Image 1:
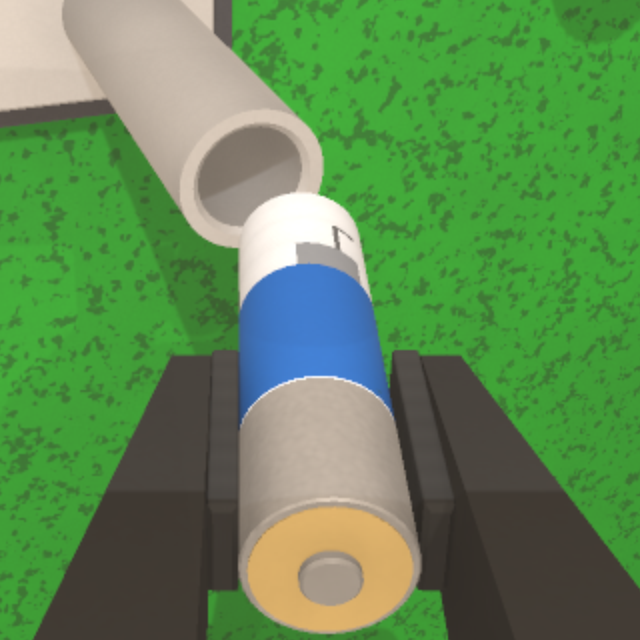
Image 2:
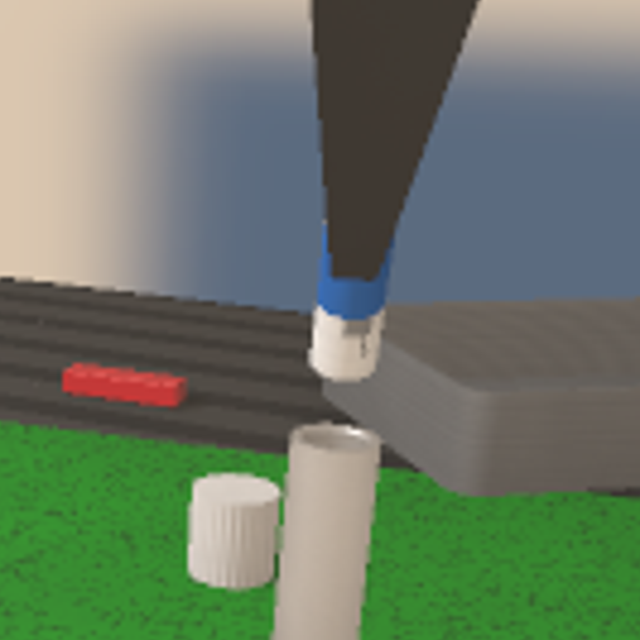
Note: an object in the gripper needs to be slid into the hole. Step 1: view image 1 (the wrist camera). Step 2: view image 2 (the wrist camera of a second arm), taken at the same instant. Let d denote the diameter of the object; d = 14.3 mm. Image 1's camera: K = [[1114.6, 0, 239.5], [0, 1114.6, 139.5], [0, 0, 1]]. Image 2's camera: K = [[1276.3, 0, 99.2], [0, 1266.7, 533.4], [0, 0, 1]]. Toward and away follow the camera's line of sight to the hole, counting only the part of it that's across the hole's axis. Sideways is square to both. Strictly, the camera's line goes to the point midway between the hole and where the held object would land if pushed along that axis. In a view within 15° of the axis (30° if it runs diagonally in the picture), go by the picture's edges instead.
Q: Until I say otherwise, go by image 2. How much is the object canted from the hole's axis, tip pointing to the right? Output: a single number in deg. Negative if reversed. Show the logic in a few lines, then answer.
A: Tip at [343, 363]
10 mm back along its center line: [347, 325]
If it were straight, that would be at [347, 318]
The difference has a component of 0.8 px to the right
At about 4.69 px/mm, that's 0.8 / 4.69 = 0.2 mm
Its back end leans asin(0.2 / 10) = 1° that way, so its tip points to the left
=> -1
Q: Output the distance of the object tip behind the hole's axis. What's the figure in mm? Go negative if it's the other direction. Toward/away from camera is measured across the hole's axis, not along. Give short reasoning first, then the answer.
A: Image 2: tip at [343, 363], hole at [336, 437]
Image 1: tip at [299, 244], hole at [253, 180]
Let g be the gap along the axis, d the offset away from image 2's camera, and s the offset to the right in image 2
s ≈ -0.2 mm
In image 2 it looks 16.5 mm out along the axis: 0.95 g + 0.31 d = 16.5
In image 1 it looks -0.6 mm across the axis (right is positive): 0.78 d - 0.62 s = -0.6
Solving: g = 17.7 mm, d = -0.9 mm
=> -0.9
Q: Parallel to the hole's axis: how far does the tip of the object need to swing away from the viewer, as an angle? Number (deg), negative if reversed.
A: -20
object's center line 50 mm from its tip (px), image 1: [330, 571]
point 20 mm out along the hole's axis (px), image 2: [345, 351]
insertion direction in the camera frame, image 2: [-0.03, 0.92, 0.39]
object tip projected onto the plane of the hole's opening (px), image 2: [335, 438]
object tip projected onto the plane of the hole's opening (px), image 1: [247, 179]
